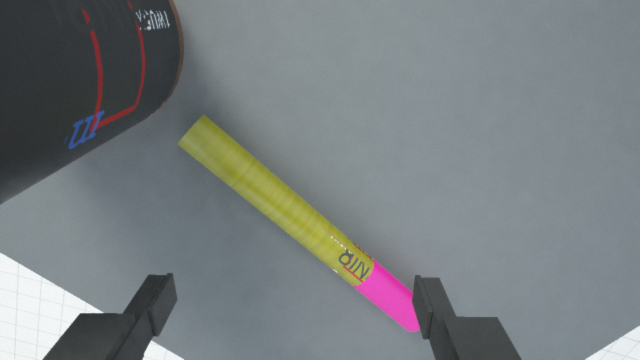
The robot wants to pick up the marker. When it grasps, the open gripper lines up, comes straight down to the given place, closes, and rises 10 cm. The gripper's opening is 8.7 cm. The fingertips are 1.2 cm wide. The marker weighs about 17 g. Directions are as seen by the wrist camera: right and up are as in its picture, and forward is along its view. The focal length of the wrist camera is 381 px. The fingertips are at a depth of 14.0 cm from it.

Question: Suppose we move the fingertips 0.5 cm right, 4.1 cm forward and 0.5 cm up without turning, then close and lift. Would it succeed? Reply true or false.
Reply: true

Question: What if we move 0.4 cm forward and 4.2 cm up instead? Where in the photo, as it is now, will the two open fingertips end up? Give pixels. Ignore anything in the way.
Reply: [179, 171] and [410, 172]

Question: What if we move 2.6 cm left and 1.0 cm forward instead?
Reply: [119, 279] and [341, 281]

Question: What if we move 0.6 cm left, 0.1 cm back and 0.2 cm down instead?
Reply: [157, 292] and [397, 295]

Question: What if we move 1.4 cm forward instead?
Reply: [188, 276] and [404, 278]

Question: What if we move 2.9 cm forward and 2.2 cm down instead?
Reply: [200, 317] and [396, 319]

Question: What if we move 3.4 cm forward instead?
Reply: [203, 265] and [395, 267]

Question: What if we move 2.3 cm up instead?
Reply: [175, 222] and [413, 224]
